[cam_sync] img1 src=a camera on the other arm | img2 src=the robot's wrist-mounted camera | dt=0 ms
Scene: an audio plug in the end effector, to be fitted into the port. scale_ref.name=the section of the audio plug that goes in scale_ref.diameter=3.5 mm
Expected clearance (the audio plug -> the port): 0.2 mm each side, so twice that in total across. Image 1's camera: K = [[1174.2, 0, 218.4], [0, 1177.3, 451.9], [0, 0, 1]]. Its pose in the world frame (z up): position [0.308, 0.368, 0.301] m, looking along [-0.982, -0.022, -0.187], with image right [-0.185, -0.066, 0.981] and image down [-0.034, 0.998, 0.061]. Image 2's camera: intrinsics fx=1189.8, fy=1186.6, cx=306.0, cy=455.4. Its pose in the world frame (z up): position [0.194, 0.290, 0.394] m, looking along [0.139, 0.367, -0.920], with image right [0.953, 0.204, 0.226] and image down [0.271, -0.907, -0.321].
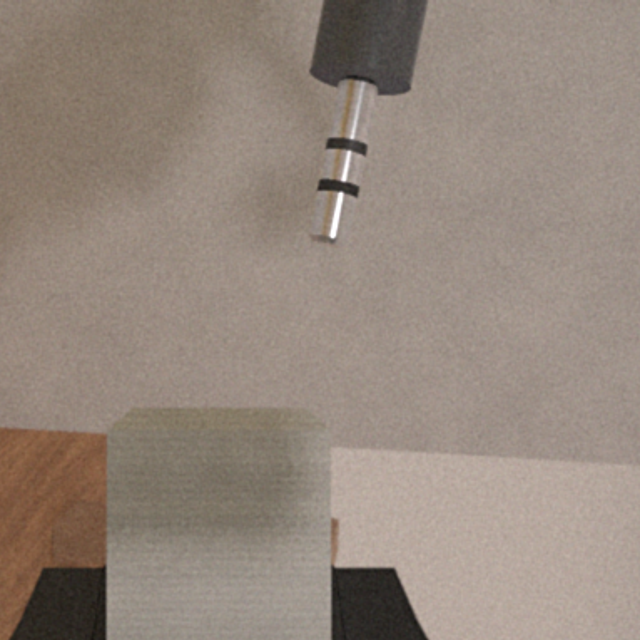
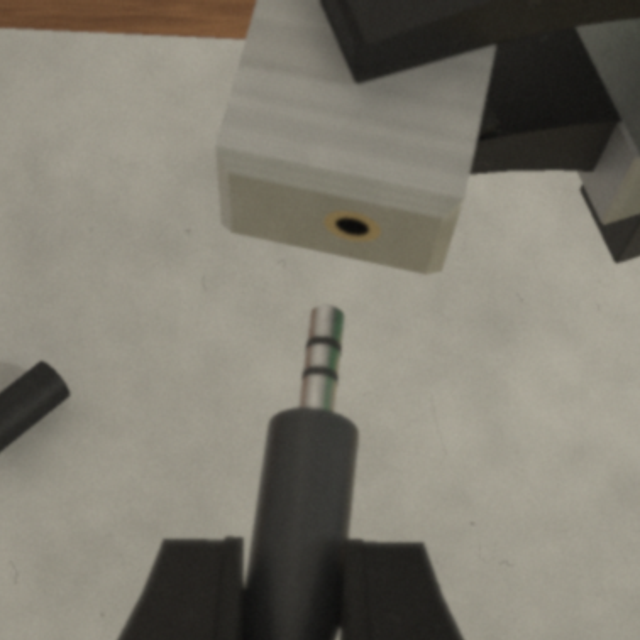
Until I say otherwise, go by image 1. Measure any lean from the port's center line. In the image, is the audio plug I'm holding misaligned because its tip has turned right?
No

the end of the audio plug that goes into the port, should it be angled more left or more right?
right

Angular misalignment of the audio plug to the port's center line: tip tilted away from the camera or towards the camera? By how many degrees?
Away, 5 degrees

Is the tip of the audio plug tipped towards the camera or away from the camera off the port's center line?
Away
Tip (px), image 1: (327, 244)
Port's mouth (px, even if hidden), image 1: (229, 415)
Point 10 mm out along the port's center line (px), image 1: (229, 298)
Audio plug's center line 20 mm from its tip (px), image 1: (374, 8)
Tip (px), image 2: (328, 311)
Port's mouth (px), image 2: (352, 226)
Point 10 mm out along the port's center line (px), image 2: (333, 306)
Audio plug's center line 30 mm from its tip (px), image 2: (294, 587)
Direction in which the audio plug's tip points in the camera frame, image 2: [0.11, -0.87, 0.48]
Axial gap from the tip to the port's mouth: 15 mm
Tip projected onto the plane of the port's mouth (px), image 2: (358, 187)
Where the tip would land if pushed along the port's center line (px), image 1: (327, 415)

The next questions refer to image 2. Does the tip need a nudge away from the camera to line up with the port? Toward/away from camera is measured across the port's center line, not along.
Yes
